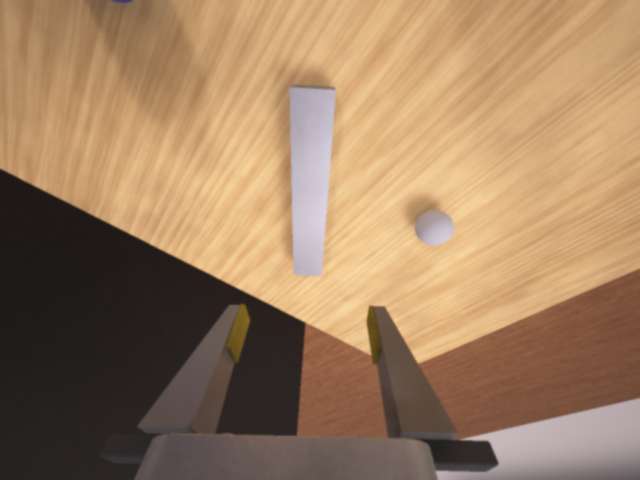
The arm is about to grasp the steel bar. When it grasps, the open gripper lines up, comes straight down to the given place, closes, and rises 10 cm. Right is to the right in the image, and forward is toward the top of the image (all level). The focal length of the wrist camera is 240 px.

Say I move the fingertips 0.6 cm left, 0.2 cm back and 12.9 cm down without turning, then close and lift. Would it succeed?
Yes.

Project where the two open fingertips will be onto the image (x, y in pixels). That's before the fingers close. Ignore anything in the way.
(277, 198) and (342, 198)

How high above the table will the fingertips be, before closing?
1.1 cm
